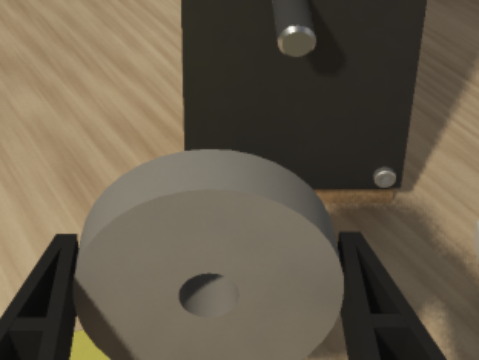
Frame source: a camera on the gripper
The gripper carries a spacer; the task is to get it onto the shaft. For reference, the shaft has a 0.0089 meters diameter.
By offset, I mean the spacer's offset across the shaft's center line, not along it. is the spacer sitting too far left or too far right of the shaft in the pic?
too far left
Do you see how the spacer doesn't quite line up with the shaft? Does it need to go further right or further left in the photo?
It needs to go further right.
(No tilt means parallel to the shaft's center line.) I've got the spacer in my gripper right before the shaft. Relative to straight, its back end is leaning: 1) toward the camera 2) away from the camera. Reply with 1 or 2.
1
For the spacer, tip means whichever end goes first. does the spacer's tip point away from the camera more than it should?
yes
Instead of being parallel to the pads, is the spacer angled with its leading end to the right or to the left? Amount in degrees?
Left, 1 deg
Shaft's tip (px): (297, 44)
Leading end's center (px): (208, 250)
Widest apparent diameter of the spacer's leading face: 253 px
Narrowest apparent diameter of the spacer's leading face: 190 px
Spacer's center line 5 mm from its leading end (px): (208, 273)
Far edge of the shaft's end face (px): (298, 56)
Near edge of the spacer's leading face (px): (194, 148)
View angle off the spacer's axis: 45 deg
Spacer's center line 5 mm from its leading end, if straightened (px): (208, 274)
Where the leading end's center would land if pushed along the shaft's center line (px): (207, 55)
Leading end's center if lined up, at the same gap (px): (331, 236)
